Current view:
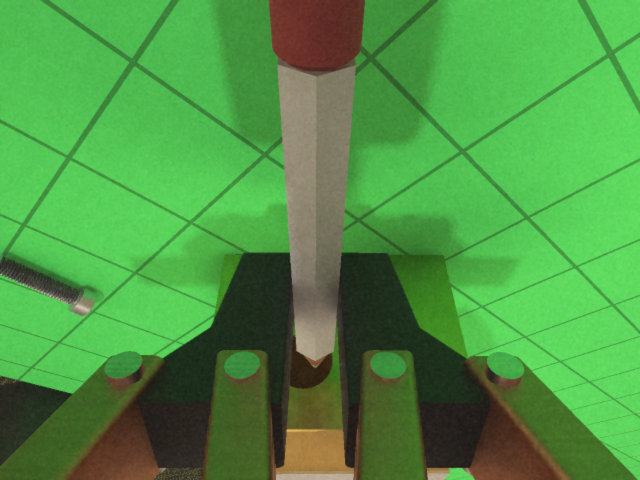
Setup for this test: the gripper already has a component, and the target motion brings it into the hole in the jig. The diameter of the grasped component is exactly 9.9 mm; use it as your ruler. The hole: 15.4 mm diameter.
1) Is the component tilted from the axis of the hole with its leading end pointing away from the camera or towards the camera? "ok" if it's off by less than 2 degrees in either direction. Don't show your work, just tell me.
ok

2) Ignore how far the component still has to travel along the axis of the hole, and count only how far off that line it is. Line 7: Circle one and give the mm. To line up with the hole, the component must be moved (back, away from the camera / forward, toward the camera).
Back, away from the camera, 2.6 mm

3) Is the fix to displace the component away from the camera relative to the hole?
Yes
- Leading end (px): (315, 365)
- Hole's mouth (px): (303, 359)
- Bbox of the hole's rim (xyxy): [274, 333, 332, 388]
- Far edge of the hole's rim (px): (303, 333)
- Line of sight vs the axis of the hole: 25 degrees
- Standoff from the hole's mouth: 1.8 mm
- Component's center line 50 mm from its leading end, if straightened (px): (315, 240)
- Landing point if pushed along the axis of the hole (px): (315, 368)
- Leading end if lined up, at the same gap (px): (303, 356)
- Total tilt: 0 degrees
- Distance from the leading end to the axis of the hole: 4.0 mm
